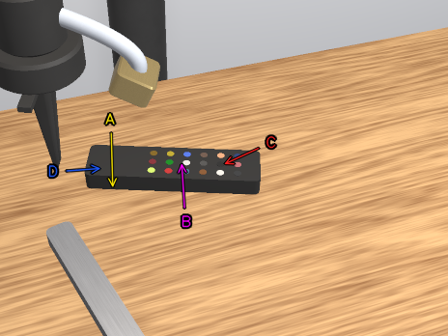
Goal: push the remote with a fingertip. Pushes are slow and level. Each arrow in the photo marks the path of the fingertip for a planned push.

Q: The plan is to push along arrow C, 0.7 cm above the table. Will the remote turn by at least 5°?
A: Yes
